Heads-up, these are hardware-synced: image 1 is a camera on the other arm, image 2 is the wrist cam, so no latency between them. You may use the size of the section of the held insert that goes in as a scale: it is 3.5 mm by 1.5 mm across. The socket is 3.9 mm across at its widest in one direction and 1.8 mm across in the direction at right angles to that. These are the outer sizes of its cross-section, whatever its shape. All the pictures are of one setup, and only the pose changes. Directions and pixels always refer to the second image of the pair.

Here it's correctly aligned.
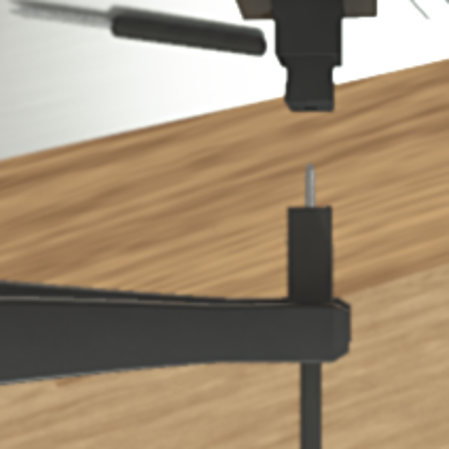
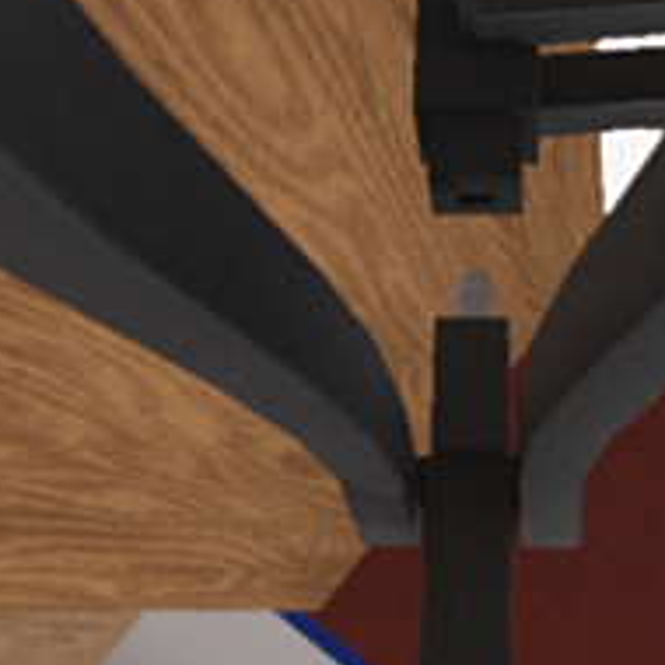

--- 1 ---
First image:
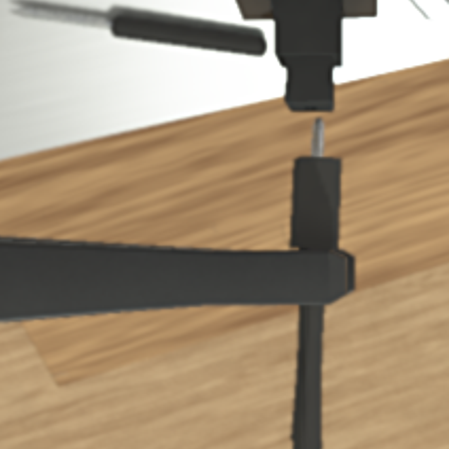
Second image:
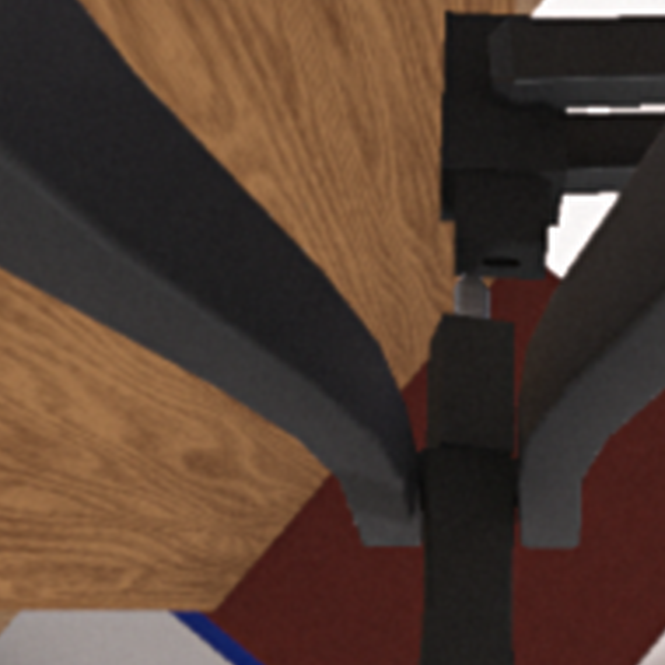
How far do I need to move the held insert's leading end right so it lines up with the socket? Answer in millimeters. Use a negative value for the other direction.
2.7
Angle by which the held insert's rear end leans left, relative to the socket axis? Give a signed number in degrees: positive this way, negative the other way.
0
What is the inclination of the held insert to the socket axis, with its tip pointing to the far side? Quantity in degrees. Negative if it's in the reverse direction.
2
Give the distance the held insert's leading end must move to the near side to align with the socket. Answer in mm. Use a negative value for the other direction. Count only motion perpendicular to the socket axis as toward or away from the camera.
1.0
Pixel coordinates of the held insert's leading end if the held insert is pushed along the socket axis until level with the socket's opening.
x=472, y=267
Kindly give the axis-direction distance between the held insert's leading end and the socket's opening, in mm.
1.1 mm

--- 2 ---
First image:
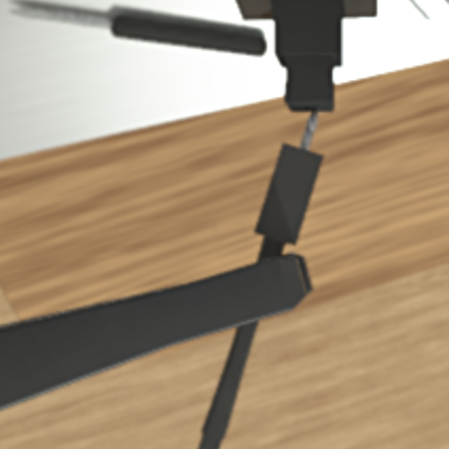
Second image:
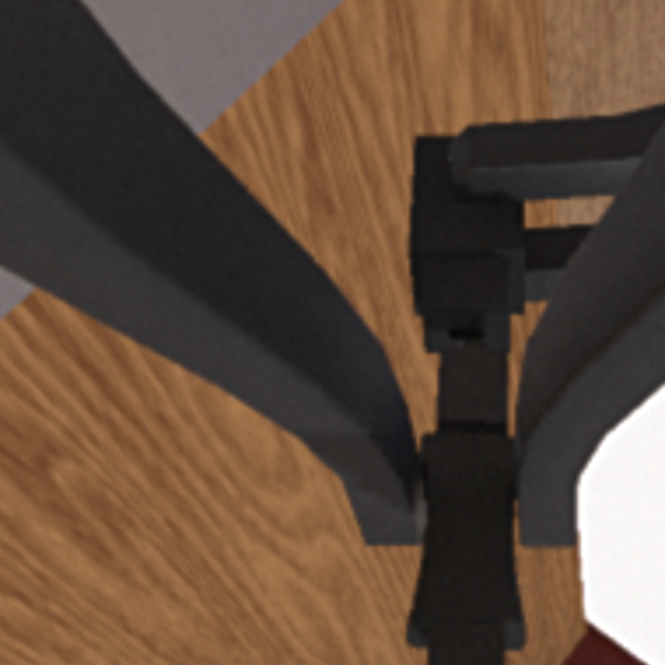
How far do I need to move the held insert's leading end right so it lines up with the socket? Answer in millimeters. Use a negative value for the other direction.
-0.8
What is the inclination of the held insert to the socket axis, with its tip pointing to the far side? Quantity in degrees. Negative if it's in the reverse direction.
18
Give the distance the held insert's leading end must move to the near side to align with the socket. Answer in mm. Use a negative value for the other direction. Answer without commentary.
0.8
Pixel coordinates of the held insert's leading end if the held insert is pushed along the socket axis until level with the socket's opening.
x=473, y=339
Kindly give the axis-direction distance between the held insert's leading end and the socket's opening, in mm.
0.6 mm
